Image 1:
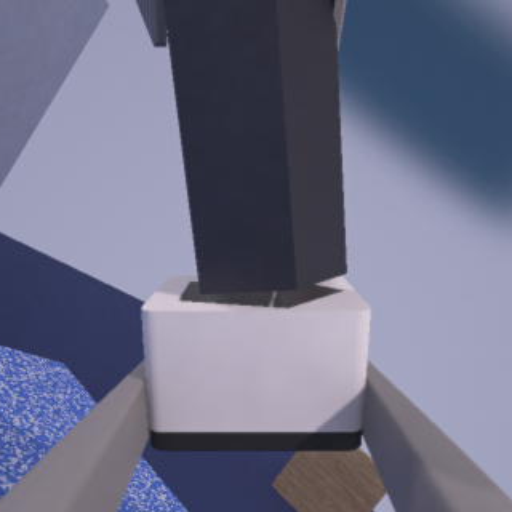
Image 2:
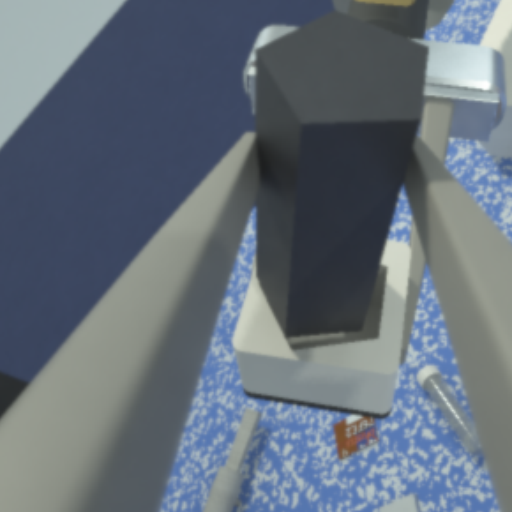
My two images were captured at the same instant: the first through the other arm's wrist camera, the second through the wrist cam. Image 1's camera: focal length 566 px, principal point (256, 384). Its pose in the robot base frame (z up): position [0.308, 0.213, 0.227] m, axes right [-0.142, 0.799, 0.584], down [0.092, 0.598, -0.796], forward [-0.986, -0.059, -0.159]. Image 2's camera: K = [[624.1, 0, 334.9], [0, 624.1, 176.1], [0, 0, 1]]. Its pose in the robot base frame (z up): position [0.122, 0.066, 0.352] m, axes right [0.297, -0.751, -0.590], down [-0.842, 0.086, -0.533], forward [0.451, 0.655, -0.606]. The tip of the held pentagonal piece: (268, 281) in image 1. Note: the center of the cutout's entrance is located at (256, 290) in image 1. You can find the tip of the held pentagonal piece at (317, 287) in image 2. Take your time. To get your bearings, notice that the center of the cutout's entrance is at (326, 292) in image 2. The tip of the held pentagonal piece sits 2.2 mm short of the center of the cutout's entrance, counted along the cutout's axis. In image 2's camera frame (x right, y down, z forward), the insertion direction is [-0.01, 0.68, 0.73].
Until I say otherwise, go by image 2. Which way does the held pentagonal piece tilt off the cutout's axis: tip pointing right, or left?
left

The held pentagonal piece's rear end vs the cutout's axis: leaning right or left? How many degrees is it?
right, 5°

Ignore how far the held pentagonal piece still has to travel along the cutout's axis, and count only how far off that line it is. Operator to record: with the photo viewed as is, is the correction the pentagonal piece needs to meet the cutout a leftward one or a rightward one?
Rightward

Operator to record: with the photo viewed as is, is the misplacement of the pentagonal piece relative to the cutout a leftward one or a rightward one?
Leftward

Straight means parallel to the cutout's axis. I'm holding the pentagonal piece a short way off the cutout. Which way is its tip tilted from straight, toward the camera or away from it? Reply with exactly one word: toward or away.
away

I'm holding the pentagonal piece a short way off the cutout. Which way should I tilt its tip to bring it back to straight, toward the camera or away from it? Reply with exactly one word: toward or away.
toward
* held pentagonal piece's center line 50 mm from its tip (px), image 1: (246, 38)
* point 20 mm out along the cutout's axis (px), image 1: (256, 201)
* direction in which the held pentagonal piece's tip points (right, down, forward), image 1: [0.09, 0.95, 0.31]
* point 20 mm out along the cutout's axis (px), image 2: (326, 252)
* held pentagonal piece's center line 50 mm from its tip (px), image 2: (333, 177)
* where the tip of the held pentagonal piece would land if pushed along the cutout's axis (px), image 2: (317, 291)
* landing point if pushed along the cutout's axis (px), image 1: (268, 290)

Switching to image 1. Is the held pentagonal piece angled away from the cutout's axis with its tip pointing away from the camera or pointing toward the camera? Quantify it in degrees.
toward, 1°
